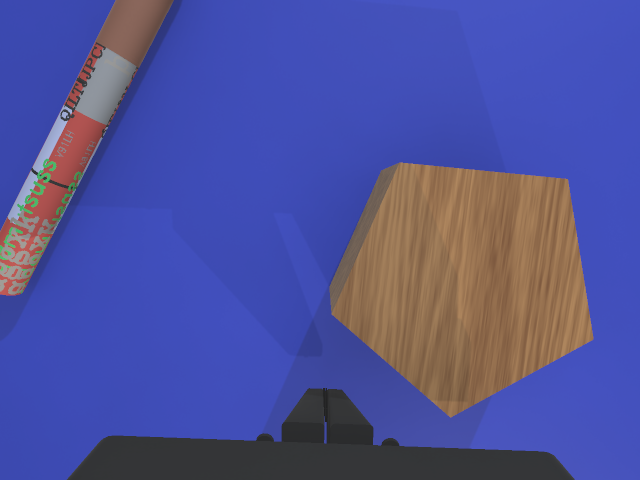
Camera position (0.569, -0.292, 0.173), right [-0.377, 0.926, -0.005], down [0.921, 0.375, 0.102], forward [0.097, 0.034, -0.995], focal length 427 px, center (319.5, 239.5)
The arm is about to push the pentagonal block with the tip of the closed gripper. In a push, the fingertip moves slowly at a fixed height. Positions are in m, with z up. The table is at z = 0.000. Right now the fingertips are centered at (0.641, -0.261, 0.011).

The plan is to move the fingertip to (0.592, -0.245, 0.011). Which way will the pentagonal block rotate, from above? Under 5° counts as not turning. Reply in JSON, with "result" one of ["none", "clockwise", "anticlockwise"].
{"result": "none"}

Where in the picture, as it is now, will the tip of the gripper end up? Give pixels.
(411, 297)

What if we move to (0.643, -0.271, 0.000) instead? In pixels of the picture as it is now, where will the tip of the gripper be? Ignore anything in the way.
(299, 379)
